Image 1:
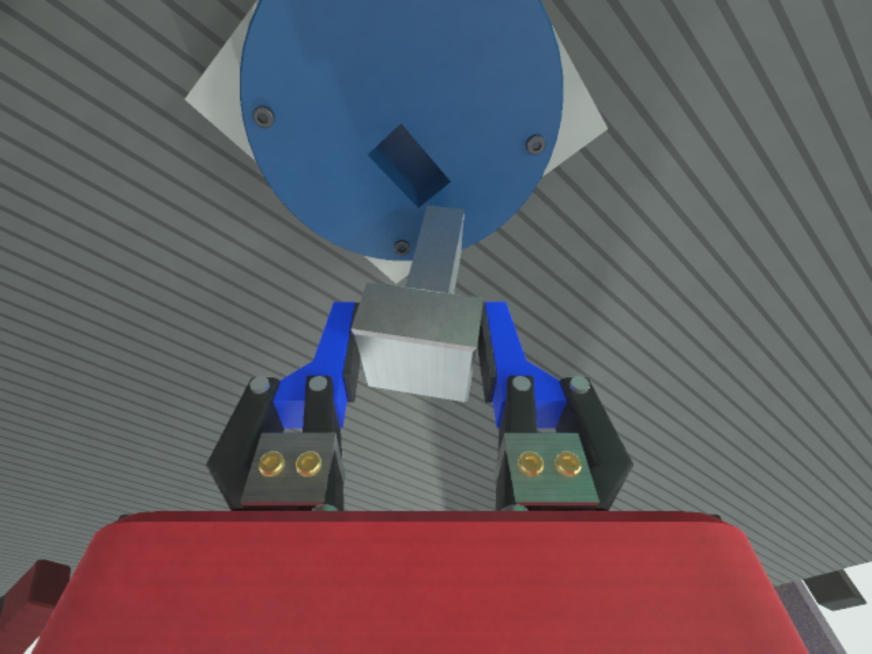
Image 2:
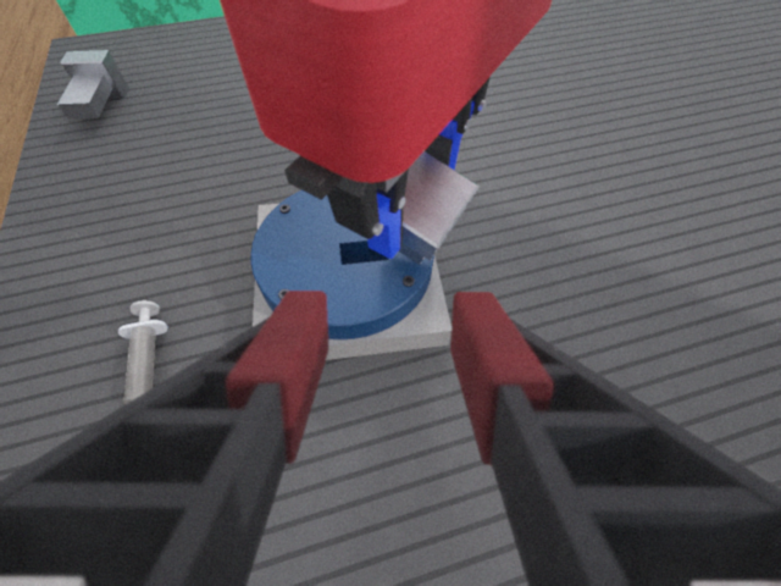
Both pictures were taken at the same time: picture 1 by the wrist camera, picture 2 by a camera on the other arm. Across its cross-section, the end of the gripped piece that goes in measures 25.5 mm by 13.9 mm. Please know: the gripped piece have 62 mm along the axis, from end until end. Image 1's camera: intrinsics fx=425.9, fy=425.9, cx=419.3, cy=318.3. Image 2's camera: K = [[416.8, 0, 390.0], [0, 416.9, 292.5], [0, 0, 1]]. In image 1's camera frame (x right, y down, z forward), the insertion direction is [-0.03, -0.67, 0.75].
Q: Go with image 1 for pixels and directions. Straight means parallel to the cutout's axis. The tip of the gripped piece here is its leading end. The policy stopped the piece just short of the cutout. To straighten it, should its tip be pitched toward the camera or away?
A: Its tip should be pitched away from the camera.
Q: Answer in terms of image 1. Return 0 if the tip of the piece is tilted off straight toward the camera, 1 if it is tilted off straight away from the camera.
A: 0
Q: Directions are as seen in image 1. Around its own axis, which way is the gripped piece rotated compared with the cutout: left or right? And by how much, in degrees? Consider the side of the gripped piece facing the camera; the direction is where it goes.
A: right, 41°
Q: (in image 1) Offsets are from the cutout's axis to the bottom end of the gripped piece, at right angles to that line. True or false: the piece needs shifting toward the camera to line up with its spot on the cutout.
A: True
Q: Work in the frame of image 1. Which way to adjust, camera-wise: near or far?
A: Near.
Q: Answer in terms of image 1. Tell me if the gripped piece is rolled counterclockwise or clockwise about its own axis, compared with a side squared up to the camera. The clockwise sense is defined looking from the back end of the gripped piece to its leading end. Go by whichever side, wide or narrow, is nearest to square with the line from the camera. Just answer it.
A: counterclockwise
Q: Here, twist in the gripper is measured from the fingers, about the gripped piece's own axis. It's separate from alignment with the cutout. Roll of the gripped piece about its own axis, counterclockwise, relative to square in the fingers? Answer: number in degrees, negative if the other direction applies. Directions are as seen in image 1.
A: +1
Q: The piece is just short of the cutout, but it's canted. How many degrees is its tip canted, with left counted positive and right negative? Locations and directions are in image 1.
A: -14°
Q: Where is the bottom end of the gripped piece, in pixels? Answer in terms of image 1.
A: (444, 232)
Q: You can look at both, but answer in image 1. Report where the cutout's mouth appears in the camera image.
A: (410, 168)
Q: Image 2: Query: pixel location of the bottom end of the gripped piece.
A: (407, 243)
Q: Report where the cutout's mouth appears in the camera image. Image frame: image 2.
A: (363, 251)
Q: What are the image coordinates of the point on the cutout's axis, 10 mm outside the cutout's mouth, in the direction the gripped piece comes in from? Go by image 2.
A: (362, 240)
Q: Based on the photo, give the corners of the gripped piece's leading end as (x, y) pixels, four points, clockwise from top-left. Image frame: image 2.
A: (395, 222), (432, 246), (419, 265), (382, 240)
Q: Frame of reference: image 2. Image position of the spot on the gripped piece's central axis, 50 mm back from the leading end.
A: (420, 205)
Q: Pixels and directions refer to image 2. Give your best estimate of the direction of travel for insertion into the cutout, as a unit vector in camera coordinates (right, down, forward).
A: [0.00, 0.53, 0.85]
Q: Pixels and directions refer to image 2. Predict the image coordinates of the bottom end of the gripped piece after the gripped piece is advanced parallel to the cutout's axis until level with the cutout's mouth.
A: (407, 253)
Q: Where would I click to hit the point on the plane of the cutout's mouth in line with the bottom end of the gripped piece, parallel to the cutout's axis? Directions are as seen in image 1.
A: (443, 221)
